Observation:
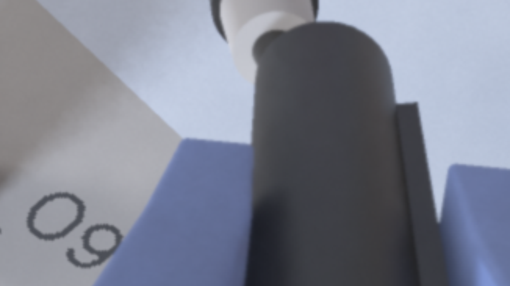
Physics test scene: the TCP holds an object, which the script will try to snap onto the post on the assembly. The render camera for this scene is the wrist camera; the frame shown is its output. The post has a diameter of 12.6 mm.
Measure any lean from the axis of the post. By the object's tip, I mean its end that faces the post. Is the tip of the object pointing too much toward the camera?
No
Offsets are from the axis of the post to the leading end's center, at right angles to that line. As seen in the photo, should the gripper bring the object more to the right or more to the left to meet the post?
It should bring it more to the left.
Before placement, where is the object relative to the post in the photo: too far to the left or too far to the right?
It's too far to the right.
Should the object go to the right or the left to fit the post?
It should go to the left.
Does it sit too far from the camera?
No.
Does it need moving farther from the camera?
Yes.
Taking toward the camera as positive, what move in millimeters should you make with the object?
-1 mm
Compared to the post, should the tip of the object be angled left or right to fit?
Left.
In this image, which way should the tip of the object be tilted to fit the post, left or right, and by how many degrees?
Left, 6 degrees
